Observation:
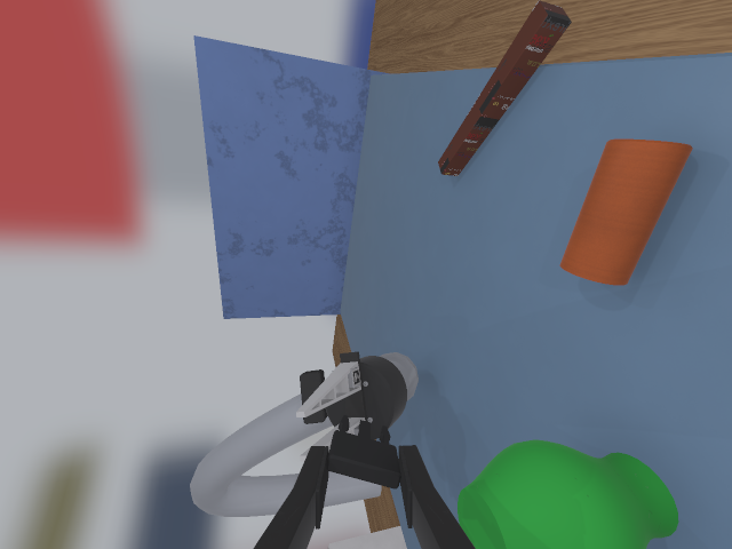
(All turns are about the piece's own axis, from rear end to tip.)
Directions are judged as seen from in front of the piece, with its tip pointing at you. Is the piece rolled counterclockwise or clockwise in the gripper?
counterclockwise

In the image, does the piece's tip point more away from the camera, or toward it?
away

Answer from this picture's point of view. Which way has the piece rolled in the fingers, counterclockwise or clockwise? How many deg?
clockwise, 15°

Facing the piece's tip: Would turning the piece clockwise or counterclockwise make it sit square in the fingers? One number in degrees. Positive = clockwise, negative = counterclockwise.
15
